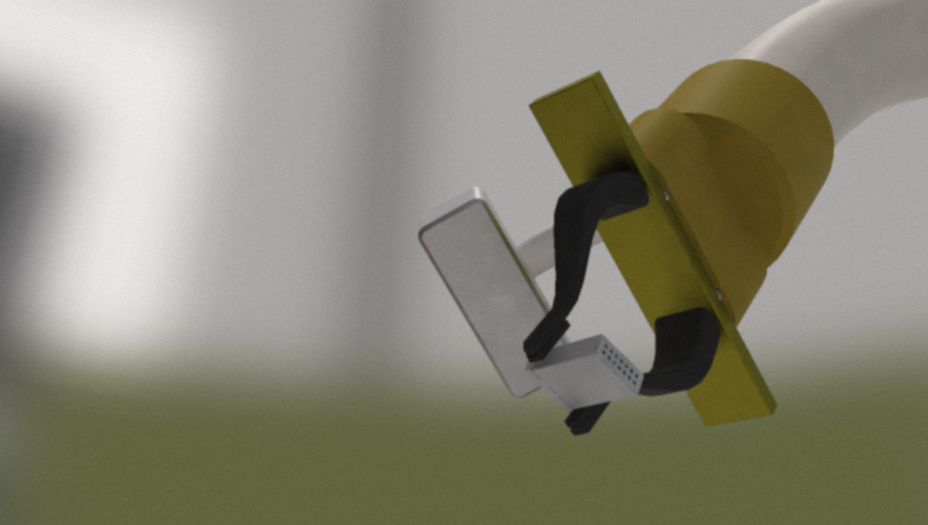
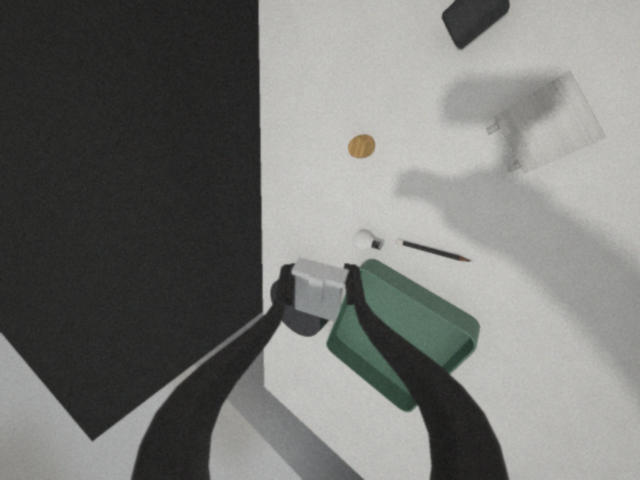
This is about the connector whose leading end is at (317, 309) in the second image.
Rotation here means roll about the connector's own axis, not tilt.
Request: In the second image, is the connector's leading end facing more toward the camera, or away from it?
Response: Away
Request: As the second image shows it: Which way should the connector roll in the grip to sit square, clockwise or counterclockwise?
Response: Counterclockwise
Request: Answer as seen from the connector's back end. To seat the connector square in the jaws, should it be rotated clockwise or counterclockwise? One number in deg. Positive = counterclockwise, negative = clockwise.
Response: 18
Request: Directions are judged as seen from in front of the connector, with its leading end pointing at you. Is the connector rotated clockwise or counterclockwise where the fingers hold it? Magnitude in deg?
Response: Counterclockwise, 18 degrees
